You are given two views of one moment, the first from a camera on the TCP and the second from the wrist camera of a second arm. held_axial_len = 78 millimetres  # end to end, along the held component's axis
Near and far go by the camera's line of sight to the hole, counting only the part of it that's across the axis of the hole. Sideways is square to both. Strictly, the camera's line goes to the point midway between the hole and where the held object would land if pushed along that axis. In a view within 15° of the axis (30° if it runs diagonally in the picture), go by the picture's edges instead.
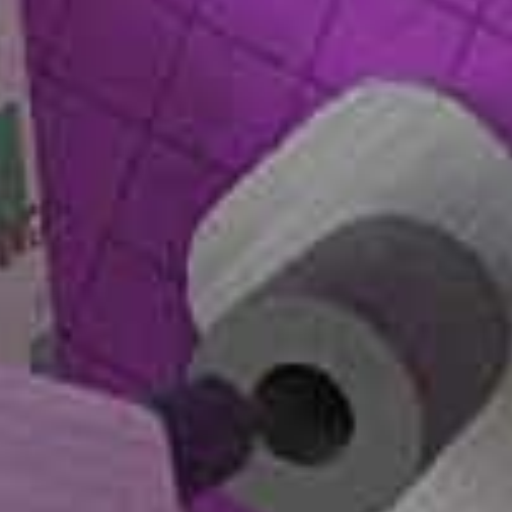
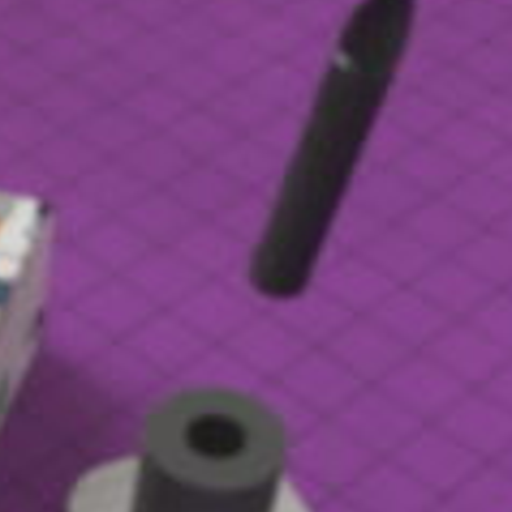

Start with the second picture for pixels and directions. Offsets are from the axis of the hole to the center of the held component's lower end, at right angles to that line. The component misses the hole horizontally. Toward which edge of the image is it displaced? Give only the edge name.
right
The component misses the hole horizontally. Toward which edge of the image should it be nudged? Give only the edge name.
left
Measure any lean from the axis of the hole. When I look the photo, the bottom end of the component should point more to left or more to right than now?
right
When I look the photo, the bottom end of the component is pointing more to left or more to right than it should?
left
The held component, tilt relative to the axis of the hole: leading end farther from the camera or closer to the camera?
Closer
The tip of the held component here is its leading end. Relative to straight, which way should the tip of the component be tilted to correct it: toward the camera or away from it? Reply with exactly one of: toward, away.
away
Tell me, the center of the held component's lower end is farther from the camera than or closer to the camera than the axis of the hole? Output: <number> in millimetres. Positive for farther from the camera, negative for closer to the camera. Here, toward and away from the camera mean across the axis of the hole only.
7.8
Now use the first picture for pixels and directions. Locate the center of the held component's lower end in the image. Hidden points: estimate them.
[208, 427]
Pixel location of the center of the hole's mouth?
[301, 415]
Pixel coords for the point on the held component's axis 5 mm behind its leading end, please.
[188, 437]
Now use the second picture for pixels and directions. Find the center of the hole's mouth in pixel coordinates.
[216, 436]
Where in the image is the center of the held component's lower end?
[273, 286]
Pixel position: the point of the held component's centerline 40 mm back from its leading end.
[381, 19]
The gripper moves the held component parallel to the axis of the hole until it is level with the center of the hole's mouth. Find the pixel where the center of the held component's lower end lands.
[246, 405]
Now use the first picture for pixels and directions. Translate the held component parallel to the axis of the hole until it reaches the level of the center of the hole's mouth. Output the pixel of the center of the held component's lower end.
[323, 326]
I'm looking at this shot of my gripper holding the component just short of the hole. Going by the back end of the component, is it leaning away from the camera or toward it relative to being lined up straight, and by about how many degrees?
Toward the camera, 13°
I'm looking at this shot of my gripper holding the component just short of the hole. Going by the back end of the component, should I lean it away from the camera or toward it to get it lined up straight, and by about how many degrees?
Away from the camera, 13°
